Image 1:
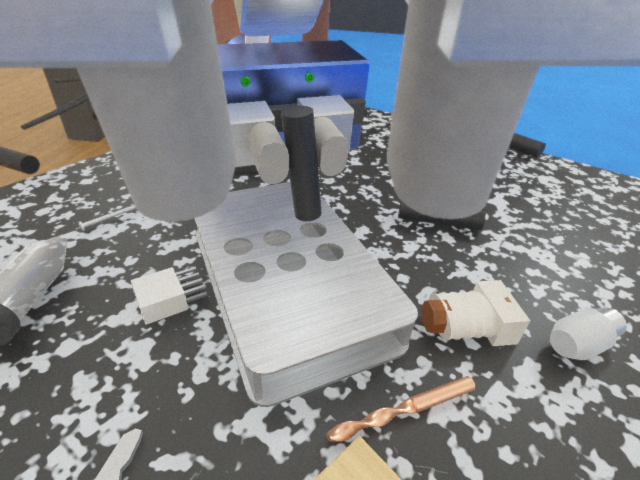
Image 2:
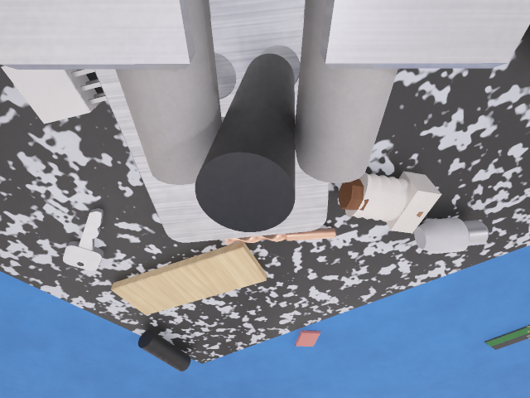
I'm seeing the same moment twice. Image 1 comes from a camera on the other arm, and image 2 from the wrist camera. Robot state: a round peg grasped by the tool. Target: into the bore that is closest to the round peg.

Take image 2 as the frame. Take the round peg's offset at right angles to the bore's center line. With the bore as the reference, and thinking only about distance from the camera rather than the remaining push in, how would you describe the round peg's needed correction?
Further from the camera
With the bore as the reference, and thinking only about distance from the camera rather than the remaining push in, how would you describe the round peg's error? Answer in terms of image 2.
Closer to the camera than the target
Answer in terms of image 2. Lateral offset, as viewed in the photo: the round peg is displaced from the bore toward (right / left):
Left
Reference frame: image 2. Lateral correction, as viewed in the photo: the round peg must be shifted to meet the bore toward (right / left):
Right
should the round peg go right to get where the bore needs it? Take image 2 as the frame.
yes
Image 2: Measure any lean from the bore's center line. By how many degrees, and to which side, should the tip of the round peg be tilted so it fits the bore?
7° to the left
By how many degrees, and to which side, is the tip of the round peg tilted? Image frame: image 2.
7° to the right
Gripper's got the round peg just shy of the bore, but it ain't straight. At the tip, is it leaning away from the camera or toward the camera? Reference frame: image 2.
Away
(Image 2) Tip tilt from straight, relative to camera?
2° away from the camera.
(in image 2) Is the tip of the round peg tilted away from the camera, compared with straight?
Yes
